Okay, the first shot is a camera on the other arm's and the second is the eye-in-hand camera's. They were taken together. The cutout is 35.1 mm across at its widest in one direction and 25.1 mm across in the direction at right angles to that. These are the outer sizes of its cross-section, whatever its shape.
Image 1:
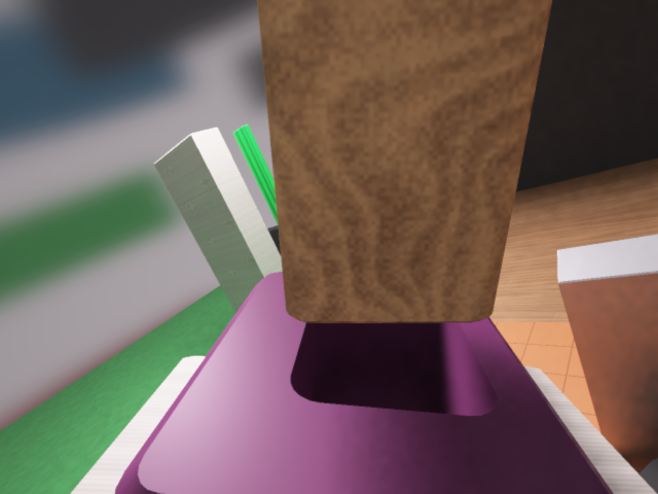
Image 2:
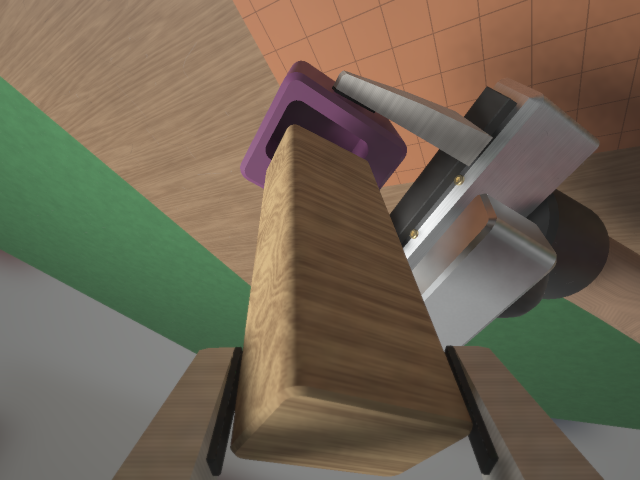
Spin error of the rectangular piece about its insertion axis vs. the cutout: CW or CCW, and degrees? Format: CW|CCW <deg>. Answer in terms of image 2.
CCW 3.0

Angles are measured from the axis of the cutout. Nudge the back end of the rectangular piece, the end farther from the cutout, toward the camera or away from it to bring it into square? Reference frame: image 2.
Toward the camera

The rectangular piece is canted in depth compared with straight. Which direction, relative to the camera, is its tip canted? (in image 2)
Toward the camera

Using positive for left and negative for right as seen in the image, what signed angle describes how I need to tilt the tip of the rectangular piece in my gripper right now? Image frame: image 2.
-3.8°

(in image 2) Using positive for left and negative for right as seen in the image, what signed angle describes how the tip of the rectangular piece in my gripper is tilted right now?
3.8°

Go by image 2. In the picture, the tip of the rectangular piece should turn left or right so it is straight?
right

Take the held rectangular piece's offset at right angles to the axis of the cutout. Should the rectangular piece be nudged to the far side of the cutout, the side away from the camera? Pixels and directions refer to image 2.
No

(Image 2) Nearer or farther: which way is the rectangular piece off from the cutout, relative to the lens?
Farther

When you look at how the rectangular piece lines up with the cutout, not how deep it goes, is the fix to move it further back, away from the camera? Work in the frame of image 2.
No

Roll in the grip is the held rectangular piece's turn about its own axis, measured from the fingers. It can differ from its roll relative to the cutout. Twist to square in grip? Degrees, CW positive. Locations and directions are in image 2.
-29.4°
